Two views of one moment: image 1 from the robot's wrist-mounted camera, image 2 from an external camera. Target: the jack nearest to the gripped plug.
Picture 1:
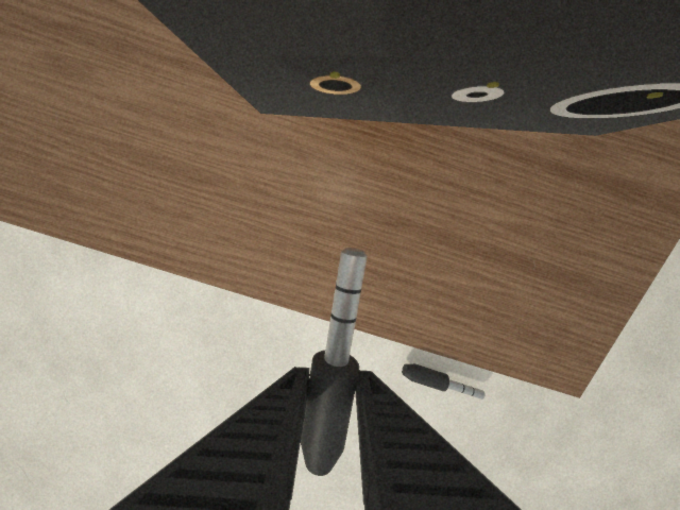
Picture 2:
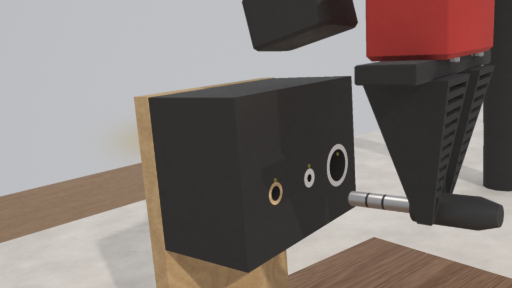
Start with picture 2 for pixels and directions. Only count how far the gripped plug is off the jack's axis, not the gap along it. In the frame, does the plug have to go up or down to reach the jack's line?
It has to go down in the frame.
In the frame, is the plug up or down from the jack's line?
It's up from the line in the frame.
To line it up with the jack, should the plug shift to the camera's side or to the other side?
the camera's side
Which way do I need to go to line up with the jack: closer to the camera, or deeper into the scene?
Closer to the camera.
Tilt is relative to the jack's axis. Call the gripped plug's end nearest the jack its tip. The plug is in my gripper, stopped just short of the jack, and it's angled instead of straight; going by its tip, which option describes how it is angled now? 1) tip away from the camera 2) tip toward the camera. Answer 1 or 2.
1
